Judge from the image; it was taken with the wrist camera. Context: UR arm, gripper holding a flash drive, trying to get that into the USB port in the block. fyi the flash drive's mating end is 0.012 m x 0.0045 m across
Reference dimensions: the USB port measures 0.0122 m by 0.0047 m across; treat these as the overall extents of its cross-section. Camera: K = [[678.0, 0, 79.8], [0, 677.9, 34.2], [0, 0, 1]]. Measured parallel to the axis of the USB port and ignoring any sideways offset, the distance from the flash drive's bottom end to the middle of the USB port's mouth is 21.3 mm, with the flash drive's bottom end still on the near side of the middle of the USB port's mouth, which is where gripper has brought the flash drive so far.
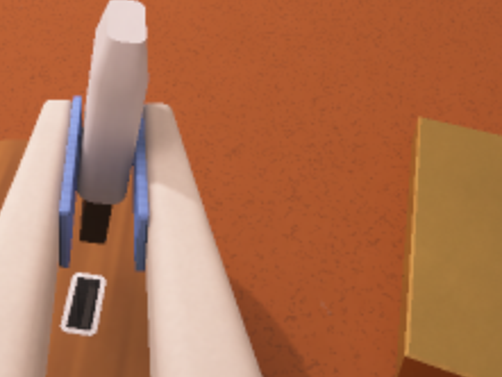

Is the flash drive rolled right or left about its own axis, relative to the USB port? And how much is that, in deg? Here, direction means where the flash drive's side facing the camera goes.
right, 7°
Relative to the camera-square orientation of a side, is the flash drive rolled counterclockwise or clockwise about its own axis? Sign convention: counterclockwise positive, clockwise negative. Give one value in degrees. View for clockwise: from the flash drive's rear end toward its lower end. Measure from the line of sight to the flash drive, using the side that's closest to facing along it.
5
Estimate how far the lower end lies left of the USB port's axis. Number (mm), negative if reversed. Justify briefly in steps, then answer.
Lower end at (93, 217), USB port at (84, 302)
Gap along the axis ≈ 21.3 mm
Pushed straight in, it lands at (91, 303)
Its miss has a component of 7.8 px right
Scale that way ≈ 5.23 px/mm
Offset = 7.8 / 5.23 = 1.5 mm
Final answer: -1.5
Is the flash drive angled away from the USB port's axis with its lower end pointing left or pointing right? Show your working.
Lower end at (93, 217)
30 mm back along its center line: (116, 79)
If it were straight, that would be at (96, 70)
The difference has a component of 19.9 px right
At about 6.45 px/mm, that's 19.9 / 6.45 = 3.1 mm
Its rear end leans asin(3.1 / 30) = 6° that way, so its lower end points left
Final answer: left
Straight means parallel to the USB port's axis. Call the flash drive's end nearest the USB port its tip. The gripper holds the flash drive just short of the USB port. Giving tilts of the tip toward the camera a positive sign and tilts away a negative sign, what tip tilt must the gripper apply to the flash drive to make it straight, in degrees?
+4°
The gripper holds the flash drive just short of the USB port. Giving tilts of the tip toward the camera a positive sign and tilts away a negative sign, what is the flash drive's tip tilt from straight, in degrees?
-4°
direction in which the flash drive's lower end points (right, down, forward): [-0.11, 0.85, 0.52]
